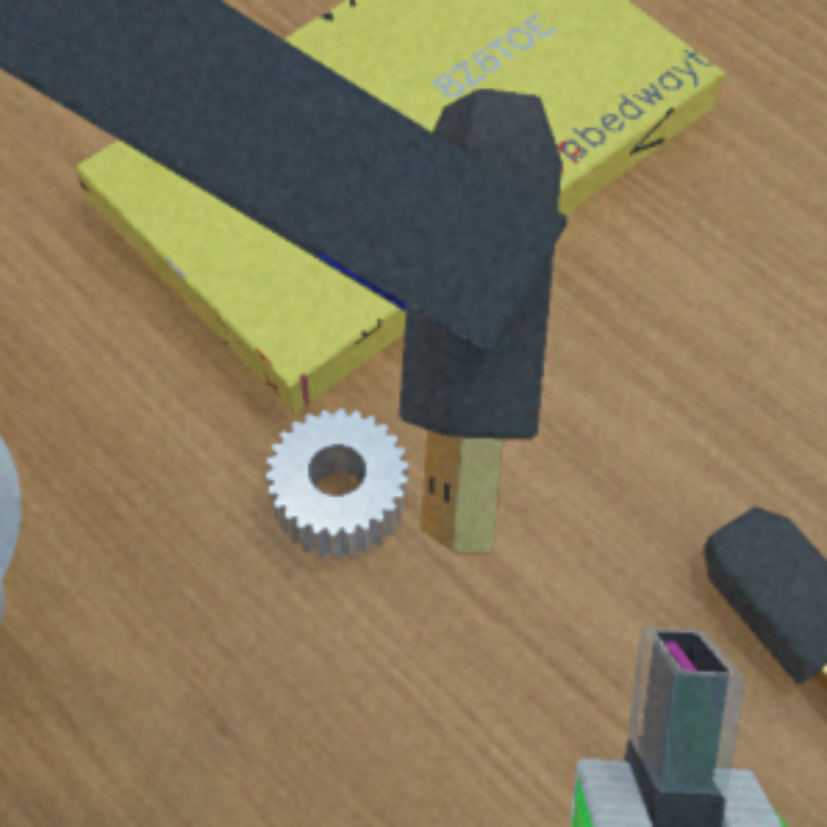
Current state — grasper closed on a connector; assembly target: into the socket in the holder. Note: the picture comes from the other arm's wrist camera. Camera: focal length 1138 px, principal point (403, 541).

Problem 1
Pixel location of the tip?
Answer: (455, 542)
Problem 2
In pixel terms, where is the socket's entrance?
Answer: (690, 651)
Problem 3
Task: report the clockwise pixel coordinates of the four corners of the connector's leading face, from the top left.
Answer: (419, 531), (457, 532), (494, 554), (452, 553)
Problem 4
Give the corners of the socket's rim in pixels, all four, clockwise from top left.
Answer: (653, 630), (697, 633), (731, 673), (682, 670)
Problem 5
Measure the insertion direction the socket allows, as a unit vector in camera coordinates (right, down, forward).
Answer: [-0.07, 0.97, 0.25]
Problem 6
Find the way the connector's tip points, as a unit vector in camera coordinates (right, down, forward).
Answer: [-0.07, 0.98, 0.18]
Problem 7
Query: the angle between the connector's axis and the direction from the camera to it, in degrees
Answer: 80
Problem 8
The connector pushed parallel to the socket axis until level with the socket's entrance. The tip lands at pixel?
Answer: (447, 631)
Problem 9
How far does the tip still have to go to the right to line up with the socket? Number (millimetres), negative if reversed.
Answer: +26
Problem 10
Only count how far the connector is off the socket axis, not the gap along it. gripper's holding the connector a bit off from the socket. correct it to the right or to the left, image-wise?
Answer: to the right
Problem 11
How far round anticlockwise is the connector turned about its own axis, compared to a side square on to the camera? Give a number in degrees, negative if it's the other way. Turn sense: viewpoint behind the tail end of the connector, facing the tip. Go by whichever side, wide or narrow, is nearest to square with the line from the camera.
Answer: +19
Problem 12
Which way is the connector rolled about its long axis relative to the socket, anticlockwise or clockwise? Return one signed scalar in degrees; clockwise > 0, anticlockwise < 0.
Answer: -14
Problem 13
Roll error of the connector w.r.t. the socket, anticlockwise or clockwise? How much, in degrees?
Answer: 14° anticlockwise
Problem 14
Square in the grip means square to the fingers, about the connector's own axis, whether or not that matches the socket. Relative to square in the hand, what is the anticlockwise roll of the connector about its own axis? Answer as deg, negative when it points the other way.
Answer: +14
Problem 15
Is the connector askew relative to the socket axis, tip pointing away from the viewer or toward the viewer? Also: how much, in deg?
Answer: 4° toward
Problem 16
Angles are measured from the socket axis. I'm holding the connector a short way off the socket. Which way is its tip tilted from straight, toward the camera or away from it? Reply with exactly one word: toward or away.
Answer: toward
